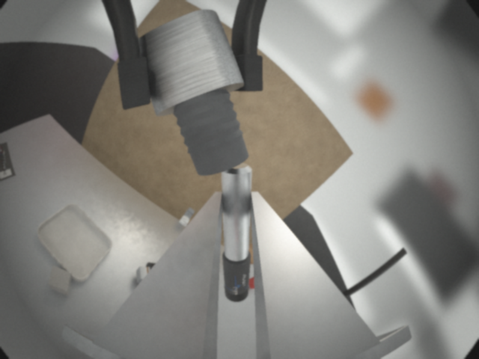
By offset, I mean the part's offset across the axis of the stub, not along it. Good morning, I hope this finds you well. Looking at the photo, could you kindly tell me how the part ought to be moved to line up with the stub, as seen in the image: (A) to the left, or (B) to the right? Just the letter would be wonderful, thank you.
B
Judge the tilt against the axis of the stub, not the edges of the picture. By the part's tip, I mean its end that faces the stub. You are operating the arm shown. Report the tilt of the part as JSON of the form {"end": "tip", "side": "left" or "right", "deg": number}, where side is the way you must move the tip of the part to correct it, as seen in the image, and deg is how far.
{"end": "tip", "side": "left", "deg": 18}
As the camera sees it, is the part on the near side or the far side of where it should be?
the near side
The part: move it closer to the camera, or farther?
Farther
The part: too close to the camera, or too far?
Too close
